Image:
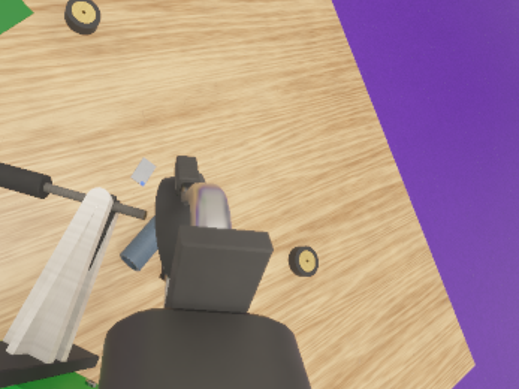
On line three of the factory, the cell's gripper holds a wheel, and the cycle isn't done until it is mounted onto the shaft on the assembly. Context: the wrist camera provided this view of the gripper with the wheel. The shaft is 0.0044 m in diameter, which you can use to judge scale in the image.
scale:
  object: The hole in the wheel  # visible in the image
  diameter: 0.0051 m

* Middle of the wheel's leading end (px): [170, 229]
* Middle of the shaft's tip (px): [145, 215]
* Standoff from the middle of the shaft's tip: 12.3 mm
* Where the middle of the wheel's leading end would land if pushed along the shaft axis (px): [143, 222]
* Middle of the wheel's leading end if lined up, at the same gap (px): [172, 223]
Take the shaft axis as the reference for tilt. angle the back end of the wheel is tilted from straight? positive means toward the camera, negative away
+4°
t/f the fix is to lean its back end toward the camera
false
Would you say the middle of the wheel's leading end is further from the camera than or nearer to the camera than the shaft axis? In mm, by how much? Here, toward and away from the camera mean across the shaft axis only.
Can't tell exactly from this view: somewhere between 8.0 mm nearer and 2.0 mm further. I'd look again from closer, or from another side.
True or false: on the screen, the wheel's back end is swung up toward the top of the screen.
True
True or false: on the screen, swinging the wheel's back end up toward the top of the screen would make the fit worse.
True
